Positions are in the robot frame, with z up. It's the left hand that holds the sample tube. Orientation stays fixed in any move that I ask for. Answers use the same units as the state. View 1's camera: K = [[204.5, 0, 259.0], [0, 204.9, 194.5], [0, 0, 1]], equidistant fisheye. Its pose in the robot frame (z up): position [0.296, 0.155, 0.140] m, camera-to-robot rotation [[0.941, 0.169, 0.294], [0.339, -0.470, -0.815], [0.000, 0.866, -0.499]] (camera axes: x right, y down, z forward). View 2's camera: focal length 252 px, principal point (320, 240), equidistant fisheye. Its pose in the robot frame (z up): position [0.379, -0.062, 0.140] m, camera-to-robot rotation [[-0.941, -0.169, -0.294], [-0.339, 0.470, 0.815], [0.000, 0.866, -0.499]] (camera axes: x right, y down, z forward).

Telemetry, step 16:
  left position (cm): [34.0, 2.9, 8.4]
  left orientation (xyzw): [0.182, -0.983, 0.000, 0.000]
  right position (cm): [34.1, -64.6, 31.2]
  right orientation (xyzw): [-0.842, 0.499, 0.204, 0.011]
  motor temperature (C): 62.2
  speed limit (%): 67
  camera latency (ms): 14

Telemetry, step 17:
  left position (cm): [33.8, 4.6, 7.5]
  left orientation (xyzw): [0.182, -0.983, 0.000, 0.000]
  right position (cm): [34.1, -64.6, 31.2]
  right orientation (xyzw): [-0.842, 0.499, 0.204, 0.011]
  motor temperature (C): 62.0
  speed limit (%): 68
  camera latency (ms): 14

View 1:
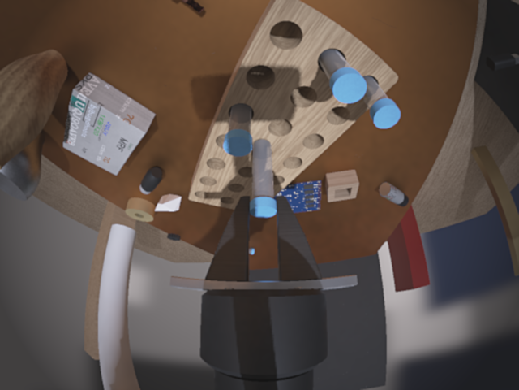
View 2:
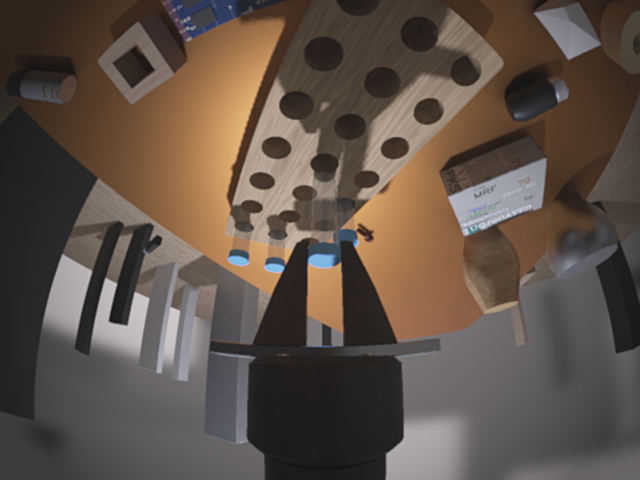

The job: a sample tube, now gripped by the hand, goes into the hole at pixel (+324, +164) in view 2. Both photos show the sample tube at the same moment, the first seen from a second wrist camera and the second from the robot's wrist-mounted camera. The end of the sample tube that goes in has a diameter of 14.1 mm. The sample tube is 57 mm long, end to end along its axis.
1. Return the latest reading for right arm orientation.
[-0.842, 0.499, 0.204, 0.011]

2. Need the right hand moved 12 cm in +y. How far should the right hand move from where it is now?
[0.0, 12.0, 0.0]
